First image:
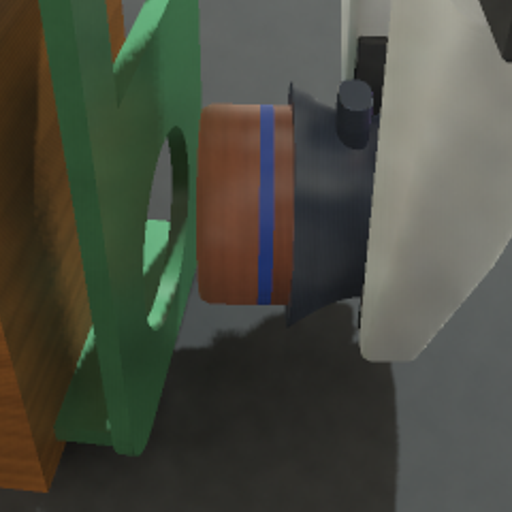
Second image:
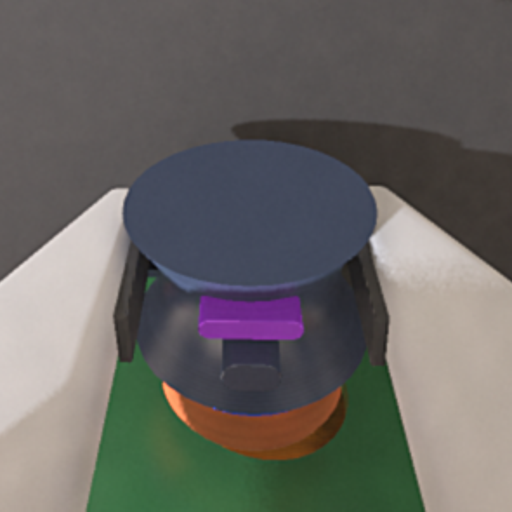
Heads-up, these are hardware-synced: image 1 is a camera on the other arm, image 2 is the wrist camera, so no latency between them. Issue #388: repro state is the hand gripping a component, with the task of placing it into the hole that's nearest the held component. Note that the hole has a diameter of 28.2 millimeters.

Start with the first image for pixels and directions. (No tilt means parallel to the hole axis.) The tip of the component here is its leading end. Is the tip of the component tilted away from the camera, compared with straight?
No
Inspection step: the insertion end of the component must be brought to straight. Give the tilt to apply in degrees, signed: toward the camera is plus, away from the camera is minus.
-6°
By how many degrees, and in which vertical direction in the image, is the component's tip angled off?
5° down
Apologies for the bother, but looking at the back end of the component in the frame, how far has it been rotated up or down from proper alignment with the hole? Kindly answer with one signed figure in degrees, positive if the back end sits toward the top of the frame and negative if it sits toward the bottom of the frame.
+5°
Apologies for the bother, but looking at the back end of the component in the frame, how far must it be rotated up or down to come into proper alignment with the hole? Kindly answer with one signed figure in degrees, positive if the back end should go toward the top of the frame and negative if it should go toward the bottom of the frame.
-5°
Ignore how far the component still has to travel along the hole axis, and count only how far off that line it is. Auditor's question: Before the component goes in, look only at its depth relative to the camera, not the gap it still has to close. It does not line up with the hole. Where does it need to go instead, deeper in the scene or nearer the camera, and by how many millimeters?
Deeper in the scene, 0.6 mm
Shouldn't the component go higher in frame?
No
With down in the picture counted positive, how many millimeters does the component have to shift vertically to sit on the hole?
3.8 mm
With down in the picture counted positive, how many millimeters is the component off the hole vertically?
-3.8 mm
